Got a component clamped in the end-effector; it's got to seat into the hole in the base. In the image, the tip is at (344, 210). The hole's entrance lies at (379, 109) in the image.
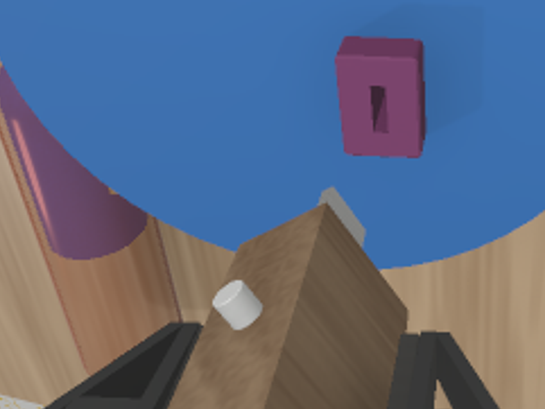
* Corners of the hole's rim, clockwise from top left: (370, 85), (385, 86), (388, 133), (373, 132)
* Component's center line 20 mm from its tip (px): (317, 310)
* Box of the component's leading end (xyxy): [323, 186, 365, 233]
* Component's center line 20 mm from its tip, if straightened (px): (308, 328)
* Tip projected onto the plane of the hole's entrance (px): (377, 102)
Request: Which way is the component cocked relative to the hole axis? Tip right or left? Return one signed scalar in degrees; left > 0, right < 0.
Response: 1
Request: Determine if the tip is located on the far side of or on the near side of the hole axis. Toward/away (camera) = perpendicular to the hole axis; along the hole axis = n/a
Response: Near side
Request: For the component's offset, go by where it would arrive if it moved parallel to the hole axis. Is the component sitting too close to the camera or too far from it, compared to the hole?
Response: Too close
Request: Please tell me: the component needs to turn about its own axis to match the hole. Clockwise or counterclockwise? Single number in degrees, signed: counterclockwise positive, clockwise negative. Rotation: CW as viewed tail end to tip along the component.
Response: -30
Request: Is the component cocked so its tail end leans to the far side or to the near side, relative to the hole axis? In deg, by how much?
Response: 9° to the near side
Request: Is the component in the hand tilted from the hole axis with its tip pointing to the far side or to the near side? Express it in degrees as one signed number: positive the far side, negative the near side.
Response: 9
